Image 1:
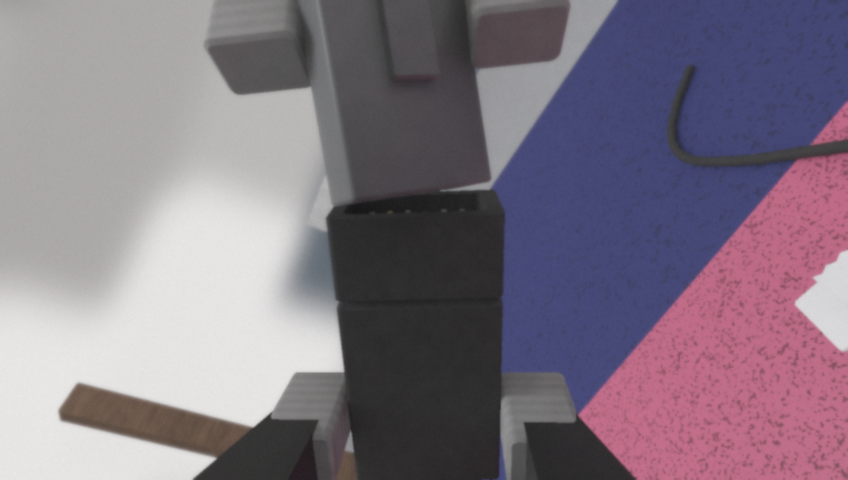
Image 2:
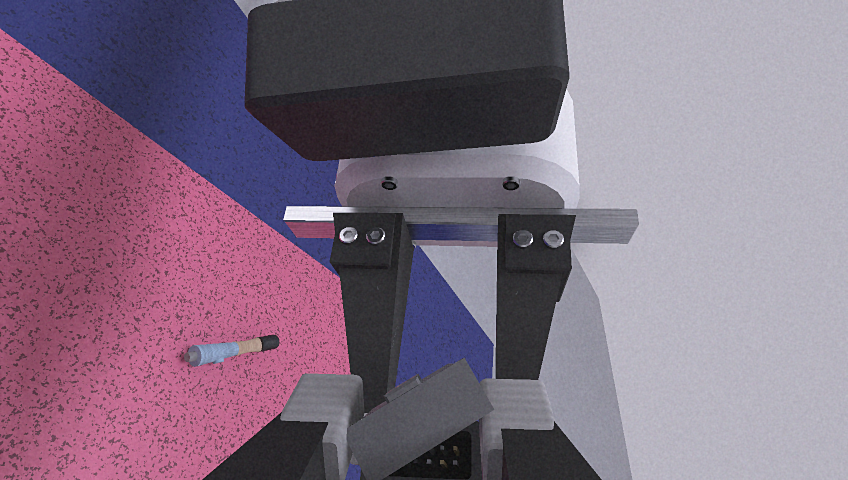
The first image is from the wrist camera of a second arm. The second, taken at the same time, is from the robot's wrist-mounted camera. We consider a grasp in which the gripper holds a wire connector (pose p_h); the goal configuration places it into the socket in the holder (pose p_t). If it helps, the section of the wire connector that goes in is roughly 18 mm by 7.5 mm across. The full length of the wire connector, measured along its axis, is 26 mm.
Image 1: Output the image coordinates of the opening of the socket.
(416, 203)
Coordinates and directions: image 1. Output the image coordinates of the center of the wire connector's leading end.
(413, 193)
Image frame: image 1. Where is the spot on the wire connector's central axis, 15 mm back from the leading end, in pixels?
(392, 63)
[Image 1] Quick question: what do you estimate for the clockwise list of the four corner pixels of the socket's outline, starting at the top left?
(352, 197), (482, 192), (489, 210), (341, 214)
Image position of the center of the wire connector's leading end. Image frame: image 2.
(420, 403)
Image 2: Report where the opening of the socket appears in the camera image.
(421, 453)
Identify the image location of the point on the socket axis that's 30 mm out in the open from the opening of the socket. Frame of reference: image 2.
(393, 424)
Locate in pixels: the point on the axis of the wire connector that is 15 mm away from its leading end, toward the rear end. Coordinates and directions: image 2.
(419, 411)
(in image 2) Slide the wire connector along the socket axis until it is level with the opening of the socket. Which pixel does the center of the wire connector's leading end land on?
(422, 407)
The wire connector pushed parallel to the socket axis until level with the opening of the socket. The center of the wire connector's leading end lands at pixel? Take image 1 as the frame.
(415, 222)
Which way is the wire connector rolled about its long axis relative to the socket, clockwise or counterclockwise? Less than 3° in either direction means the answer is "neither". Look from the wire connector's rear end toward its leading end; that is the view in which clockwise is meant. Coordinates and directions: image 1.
Counterclockwise
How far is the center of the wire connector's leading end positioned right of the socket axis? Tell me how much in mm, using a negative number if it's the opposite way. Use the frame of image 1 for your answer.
-0.2
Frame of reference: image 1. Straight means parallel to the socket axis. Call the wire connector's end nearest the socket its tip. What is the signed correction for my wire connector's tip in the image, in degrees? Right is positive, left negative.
-6°
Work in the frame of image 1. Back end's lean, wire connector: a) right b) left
b
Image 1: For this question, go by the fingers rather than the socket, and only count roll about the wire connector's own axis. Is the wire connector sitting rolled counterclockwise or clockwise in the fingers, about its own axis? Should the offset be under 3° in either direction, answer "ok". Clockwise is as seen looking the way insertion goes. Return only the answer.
Counterclockwise
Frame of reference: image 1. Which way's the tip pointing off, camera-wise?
Toward the camera.
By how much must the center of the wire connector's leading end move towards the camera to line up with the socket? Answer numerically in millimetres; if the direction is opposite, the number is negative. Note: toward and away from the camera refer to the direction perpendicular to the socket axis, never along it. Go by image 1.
-8.2
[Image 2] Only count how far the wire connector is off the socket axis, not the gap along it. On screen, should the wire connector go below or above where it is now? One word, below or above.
below
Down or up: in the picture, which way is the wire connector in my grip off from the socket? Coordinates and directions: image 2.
up
